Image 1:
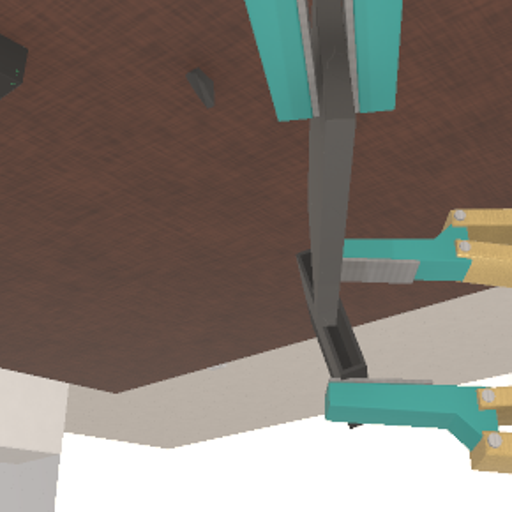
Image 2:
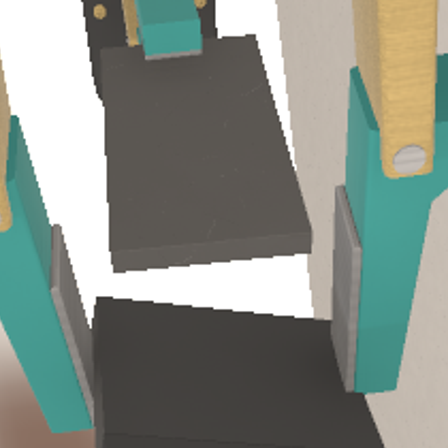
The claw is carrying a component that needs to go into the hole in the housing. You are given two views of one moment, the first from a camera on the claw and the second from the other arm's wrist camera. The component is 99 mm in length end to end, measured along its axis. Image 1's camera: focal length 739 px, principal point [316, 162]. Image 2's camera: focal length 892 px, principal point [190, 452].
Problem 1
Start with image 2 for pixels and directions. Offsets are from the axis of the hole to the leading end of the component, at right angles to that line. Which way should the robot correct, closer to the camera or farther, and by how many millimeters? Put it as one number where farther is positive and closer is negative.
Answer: -0.9 mm
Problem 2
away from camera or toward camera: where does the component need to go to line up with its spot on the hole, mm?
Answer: toward camera, 0.9 mm
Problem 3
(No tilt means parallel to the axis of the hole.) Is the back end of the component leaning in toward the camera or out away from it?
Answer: toward
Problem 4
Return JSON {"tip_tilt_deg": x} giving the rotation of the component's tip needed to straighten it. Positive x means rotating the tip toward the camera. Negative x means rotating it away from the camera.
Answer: {"tip_tilt_deg": 6}
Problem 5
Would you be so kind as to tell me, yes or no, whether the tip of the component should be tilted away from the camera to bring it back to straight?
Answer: No
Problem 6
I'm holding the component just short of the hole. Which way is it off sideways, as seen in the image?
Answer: Right.
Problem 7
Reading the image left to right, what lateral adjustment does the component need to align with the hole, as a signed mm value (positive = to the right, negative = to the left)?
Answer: -3.3 mm
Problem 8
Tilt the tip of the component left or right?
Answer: Right
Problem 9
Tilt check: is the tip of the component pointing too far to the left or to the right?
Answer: left
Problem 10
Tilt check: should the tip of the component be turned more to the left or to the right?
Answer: right
